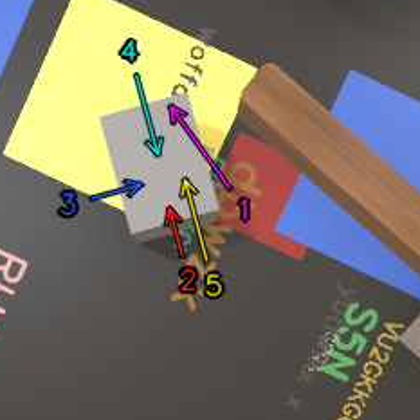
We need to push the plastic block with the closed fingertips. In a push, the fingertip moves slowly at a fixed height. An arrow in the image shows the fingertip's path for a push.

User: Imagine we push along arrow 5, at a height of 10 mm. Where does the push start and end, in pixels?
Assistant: From [207, 261] to [185, 180]

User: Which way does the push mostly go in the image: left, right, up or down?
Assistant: up

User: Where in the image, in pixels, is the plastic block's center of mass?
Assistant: [160, 173]

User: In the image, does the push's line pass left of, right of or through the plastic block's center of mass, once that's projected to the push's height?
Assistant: Right of it

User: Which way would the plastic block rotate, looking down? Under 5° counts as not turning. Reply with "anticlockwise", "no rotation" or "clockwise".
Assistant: anticlockwise
